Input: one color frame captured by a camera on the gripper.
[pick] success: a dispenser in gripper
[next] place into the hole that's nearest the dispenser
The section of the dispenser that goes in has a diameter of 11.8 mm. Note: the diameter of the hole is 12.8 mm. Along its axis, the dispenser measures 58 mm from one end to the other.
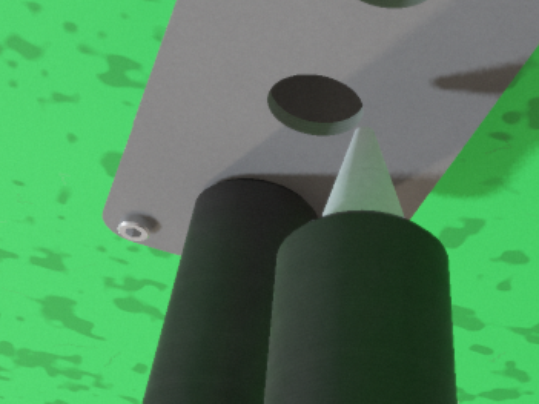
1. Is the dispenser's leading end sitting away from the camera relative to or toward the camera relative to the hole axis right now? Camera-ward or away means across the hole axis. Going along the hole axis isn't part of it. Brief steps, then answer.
Tip at (364, 132), hole at (315, 105)
Gap along the axis ≈ 7.4 mm
Pushed straight in, it lands at (370, 84)
Its miss has a component of 29.6 px toward the camera
Scale that way ≈ 4.86 px/mm
Offset = 29.6 / 4.86 = 6.1 mm
Final answer: Toward
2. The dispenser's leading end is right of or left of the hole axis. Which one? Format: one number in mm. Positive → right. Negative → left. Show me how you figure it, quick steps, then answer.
Tip at (364, 132), hole at (315, 105)
Gap along the axis ≈ 7.4 mm
Pushed straight in, it lands at (370, 84)
Its miss has a component of 51.7 px right
Scale that way ≈ 7.71 px/mm
Offset = 51.7 / 7.71 = 6.7 mm
Final answer: +6.7
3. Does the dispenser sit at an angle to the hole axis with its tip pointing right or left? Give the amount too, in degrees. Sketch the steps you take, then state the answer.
Tip at (364, 132)
30 mm back along its center line: (361, 380)
If it were straight, that would be at (332, 384)
The difference has a component of 27.5 px right
At about 10.14 px/mm, that's 27.5 / 10.14 = 2.7 mm
Its back end leans asin(2.7 / 30) = 5° that way, so its tip points left
Final answer: Left, 5°
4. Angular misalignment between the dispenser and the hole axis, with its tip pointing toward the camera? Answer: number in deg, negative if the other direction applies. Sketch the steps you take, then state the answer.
Tip at (364, 132)
30 mm back along its center line: (361, 380)
If it were straight, that would be at (332, 384)
The difference has a component of 6.4 px toward the camera
At about 4.63 px/mm, that's 6.4 / 4.63 = 1.4 mm
Its back end leans asin(1.4 / 30) = 3° that way, so its tip points away from the camera
Final answer: -3
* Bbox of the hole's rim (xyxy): [267, 74, 363, 135]
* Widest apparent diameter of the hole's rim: 97 px
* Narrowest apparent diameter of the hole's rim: 60 px
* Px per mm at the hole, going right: 7.6
